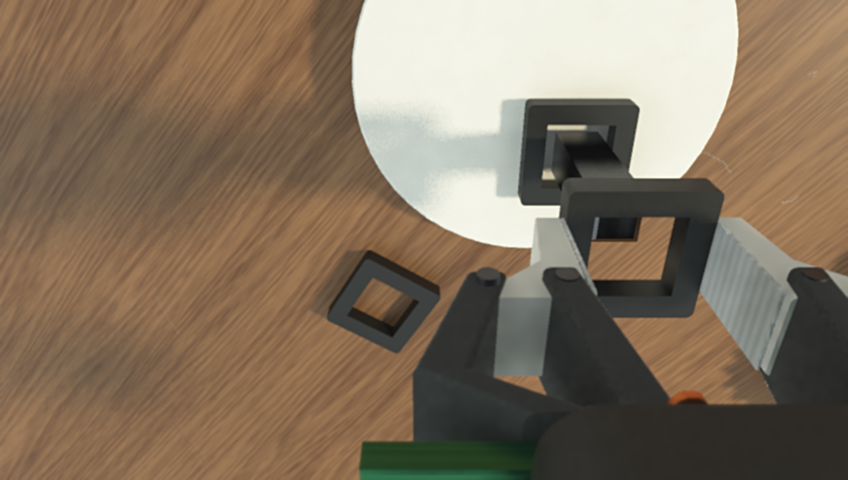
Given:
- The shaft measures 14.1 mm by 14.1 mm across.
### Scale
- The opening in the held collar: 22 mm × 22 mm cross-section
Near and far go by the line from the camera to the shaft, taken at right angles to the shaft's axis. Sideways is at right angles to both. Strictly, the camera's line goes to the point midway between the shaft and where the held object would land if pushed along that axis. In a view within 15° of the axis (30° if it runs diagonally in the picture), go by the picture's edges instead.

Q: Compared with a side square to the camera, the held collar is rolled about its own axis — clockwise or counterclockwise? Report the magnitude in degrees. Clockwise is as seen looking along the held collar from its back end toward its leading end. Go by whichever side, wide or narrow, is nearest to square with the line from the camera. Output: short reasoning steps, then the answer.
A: Across its leading end, its midline runs from (555,242) to (695,242)
Square to the camera, that would run from (563,276) to (691,206)
So it's rolled about 35° clockwise
Answer: Clockwise, 35°
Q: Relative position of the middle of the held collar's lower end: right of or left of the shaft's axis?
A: Left
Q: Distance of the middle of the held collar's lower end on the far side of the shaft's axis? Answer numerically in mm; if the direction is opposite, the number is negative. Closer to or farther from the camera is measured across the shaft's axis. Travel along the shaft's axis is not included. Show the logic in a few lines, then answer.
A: Leading end at (625,242), shaft at (617,222)
Gap along the axis ≈ 8.0 mm
Pushed straight on, it lands at (616,227)
Its miss has a component of 4.2 px away from the camera
Scale that way ≈ 3.24 px/mm
Offset = 4.2 / 3.24 = 1.3 mm
Answer: 1.3
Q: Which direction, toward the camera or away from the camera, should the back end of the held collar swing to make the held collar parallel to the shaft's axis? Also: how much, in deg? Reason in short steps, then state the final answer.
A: If it were straight, the held collar would be seen about 34° from end-on
It's seen about 34° from end-on
Its back end leans 34 - 34 = 0°
Answer: 0°
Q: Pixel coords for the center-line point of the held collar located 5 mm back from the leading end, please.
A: (631,252)
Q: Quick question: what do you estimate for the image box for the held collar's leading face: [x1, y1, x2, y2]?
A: [548, 177, 711, 300]
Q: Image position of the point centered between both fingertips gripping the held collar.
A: (631,252)
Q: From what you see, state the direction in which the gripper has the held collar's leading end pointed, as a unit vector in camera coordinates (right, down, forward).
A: [0.00, -0.49, 0.87]
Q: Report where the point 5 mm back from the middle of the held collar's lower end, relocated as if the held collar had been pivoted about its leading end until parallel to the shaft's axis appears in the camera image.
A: (631,252)
